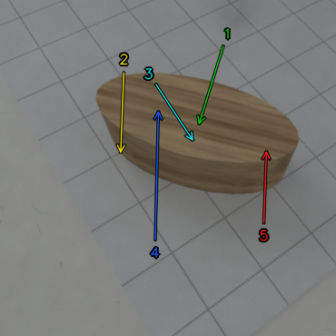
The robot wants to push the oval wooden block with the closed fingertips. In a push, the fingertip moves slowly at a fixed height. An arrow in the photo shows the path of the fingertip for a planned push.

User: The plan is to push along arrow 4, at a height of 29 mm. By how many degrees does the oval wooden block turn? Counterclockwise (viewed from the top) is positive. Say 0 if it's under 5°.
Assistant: -39
